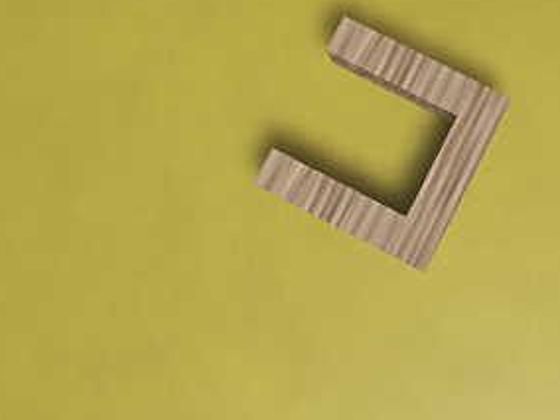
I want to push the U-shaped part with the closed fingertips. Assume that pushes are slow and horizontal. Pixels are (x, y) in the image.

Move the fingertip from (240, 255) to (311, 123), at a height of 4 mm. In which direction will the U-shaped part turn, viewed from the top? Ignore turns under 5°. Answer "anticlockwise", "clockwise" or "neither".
clockwise
